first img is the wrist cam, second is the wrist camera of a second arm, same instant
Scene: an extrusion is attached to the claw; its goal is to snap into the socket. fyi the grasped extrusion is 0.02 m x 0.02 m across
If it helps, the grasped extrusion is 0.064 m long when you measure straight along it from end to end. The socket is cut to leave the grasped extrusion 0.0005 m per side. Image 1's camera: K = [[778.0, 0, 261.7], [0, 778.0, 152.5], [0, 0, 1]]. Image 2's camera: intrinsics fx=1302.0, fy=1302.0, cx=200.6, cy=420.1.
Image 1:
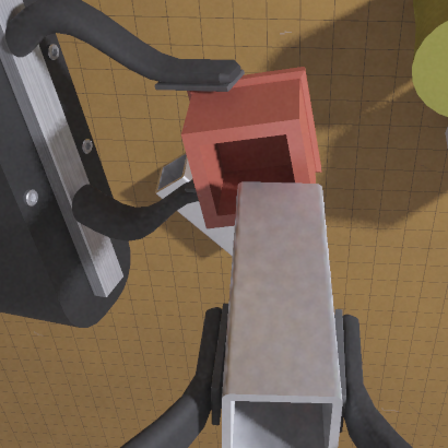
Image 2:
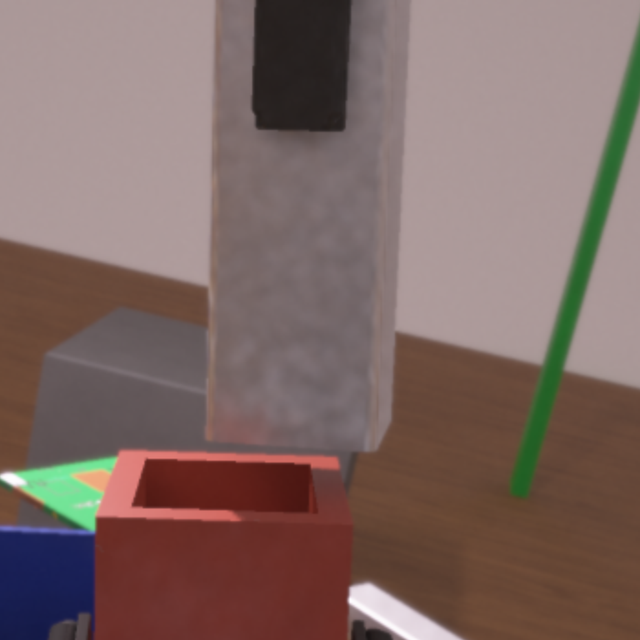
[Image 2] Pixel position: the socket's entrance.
(226, 484)

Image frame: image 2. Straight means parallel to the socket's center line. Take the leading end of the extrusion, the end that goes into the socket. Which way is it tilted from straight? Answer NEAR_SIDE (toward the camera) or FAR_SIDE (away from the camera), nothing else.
NEAR_SIDE

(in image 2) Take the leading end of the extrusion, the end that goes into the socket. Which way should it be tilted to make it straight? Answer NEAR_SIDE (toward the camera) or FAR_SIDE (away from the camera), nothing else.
FAR_SIDE

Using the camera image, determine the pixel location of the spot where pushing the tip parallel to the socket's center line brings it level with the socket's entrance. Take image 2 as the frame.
(300, 473)

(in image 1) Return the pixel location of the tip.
(278, 217)

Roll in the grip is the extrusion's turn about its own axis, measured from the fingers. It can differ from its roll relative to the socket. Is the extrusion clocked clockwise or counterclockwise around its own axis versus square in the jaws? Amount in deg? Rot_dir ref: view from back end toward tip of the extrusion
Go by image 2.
0 degrees

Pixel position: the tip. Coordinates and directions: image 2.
(301, 429)

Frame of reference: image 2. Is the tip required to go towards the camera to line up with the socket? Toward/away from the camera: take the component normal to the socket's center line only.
yes

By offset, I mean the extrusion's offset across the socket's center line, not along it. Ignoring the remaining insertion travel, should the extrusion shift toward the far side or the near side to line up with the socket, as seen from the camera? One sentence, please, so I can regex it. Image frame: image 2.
It should shift toward the near side.

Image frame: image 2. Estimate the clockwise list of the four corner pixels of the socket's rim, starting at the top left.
(145, 458), (310, 463), (318, 513), (130, 507)

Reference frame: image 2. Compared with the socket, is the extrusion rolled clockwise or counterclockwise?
clockwise

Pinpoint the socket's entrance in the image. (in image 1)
(250, 176)

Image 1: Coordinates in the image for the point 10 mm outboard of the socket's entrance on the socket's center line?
(247, 200)

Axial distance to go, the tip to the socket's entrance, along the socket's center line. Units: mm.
5.6 mm

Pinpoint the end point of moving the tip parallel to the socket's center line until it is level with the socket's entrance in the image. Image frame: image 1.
(279, 203)

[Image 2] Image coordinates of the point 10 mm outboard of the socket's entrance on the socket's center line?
(228, 402)

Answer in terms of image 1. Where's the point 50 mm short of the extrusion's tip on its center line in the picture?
(279, 375)

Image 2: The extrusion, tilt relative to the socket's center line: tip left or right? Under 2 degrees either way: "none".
none

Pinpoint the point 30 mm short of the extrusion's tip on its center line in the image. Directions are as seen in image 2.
(310, 179)

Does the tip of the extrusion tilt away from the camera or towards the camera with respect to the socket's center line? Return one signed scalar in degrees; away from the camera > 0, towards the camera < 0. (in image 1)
1
